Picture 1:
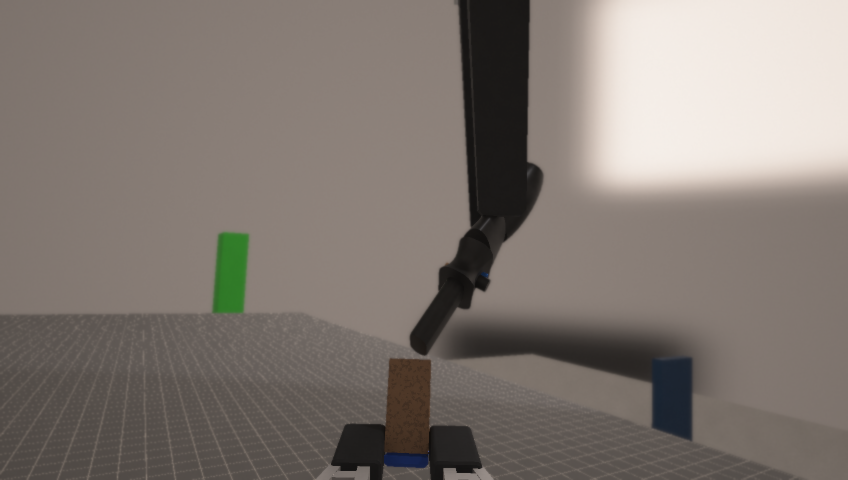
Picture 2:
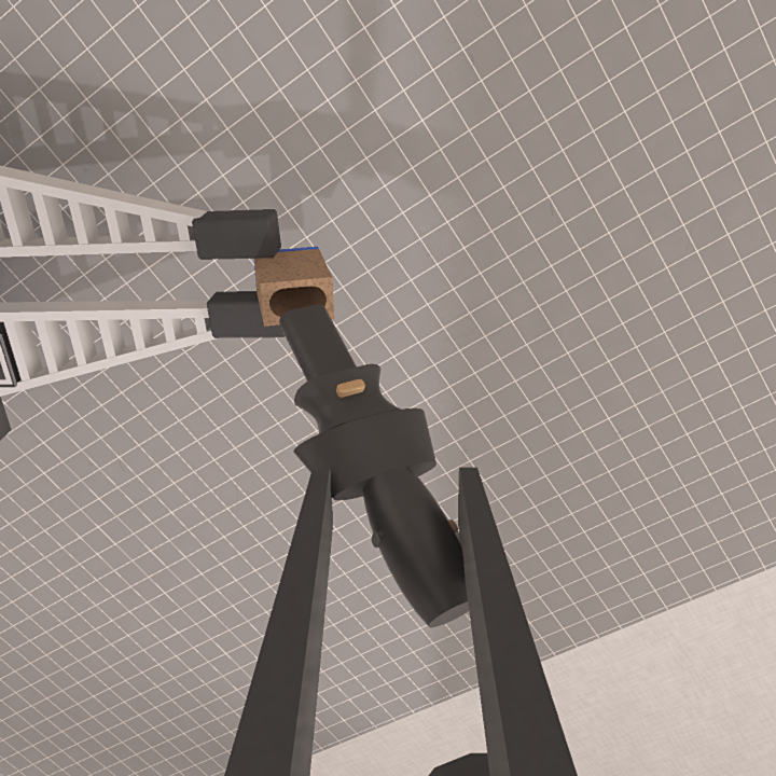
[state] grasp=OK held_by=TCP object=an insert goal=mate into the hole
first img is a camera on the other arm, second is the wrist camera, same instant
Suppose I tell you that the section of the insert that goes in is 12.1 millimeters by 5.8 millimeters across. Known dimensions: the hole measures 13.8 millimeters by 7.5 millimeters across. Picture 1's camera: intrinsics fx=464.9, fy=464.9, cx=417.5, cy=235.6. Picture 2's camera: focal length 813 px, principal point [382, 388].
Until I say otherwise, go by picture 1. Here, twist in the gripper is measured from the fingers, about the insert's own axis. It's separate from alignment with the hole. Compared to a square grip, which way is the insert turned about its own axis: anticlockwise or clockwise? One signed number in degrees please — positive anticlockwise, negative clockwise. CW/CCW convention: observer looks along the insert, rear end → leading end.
-15
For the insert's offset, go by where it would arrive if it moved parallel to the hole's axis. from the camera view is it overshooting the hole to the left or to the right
to the right
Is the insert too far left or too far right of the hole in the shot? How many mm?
Right, 2 mm
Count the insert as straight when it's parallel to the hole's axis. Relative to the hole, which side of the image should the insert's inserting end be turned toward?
Right
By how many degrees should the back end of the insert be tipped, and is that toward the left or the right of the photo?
30°, toward the left.
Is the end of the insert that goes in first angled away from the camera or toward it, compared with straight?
toward
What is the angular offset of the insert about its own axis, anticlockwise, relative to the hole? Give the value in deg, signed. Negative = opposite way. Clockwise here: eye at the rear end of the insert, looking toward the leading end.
-4
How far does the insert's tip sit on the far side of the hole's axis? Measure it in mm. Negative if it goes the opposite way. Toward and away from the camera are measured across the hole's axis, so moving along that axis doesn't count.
0
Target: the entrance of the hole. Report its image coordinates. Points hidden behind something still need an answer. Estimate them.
[411, 361]
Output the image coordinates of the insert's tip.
[418, 345]
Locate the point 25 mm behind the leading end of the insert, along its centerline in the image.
[460, 280]
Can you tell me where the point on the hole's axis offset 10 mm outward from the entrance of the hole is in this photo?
[412, 325]
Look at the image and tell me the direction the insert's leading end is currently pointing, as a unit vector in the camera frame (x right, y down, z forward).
[-0.53, 0.69, -0.49]
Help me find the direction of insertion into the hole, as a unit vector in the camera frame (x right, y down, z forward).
[-0.04, 0.94, -0.34]
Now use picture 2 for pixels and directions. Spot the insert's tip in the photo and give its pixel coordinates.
[302, 315]
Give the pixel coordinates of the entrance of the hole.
[298, 301]
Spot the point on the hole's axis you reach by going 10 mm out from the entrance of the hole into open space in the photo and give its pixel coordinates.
[303, 317]
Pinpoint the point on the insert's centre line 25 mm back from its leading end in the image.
[344, 398]
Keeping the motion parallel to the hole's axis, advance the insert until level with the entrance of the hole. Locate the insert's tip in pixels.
[299, 308]
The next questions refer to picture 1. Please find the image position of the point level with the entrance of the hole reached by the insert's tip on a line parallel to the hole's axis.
[417, 362]
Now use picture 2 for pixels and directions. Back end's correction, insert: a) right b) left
b
